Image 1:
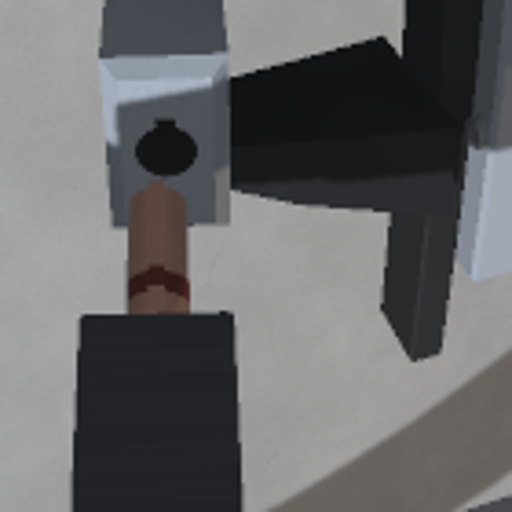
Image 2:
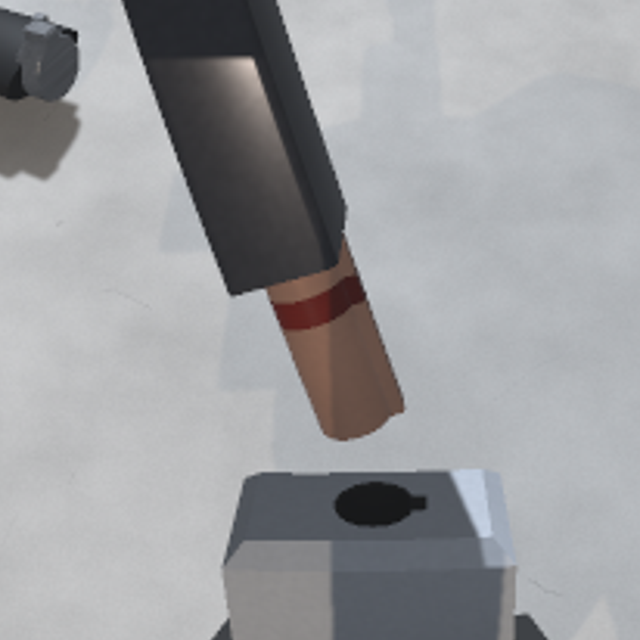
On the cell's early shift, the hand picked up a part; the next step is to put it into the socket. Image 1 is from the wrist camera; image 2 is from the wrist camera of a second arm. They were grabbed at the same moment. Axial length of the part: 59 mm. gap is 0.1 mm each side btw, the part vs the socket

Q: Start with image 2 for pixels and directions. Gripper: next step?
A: Tilt the part's rear end 16° to the right, pivoting on its leading end. Move the part 1 mm to the right and 1 mm toward the viewer. Then push it straight in.
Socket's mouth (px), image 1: (166, 151)
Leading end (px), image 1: (157, 203)
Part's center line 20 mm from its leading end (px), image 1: (158, 362)
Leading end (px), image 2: (358, 420)
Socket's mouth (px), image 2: (374, 503)
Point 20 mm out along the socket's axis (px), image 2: (365, 302)
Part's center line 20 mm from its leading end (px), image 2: (279, 212)
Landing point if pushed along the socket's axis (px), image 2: (362, 497)
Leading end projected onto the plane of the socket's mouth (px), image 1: (157, 160)
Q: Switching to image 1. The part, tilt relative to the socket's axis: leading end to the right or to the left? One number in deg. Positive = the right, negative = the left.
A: 0
